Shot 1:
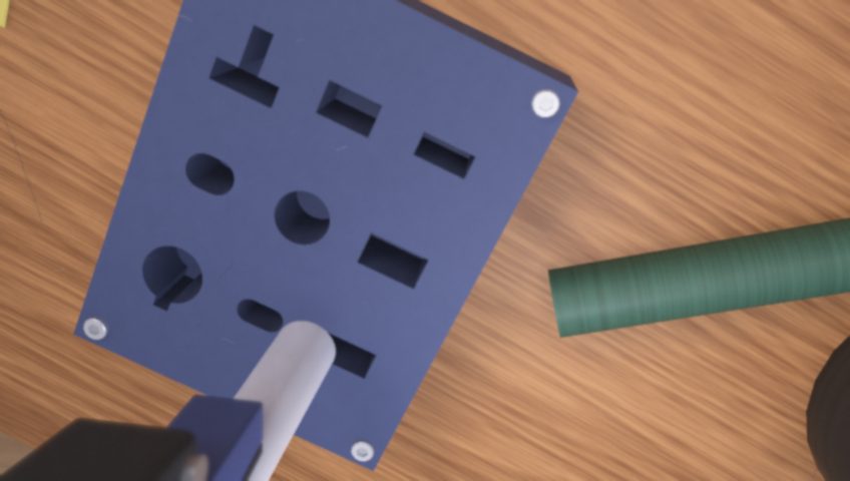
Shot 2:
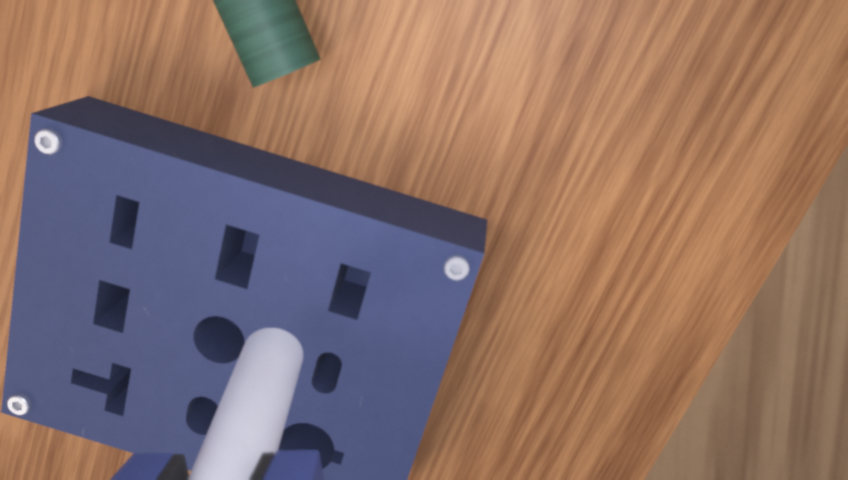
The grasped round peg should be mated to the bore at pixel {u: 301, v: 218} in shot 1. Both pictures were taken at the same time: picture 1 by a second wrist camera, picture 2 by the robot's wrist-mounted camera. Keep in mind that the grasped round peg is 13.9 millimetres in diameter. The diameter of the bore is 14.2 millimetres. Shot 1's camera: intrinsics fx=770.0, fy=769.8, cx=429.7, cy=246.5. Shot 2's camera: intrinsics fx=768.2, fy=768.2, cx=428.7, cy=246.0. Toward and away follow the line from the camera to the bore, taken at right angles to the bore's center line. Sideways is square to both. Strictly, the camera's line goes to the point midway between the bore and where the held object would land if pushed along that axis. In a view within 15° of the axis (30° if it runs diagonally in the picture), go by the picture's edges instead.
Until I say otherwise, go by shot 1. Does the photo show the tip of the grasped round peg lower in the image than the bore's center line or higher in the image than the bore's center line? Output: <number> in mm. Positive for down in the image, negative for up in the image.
23.5
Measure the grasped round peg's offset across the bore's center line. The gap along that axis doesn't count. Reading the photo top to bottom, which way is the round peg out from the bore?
Toward the bottom
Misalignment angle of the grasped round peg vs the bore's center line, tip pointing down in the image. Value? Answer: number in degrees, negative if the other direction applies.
-5
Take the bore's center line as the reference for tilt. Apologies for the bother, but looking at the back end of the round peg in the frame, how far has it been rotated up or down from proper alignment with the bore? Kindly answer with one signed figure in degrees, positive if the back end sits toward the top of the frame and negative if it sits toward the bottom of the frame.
-5°
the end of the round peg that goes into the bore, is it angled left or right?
right
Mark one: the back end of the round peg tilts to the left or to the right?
left
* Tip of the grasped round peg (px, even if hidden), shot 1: (308, 344)
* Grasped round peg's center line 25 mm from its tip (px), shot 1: (268, 408)
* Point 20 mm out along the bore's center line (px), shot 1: (279, 245)
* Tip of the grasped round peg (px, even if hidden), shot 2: (274, 350)
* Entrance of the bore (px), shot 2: (219, 340)
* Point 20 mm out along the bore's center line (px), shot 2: (189, 377)
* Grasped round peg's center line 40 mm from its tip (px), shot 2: (235, 463)
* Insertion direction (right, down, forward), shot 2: [0.10, -0.34, 0.94]
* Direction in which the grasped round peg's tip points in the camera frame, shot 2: [0.00, -0.41, 0.91]
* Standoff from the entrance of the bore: 21.9 mm
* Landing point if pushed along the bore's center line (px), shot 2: (298, 311)
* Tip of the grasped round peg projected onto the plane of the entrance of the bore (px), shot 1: (329, 305)
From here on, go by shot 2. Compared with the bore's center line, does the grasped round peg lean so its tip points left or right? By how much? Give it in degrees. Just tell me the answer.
Left, 7 deg
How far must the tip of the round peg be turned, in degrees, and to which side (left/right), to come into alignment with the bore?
7 degrees, right
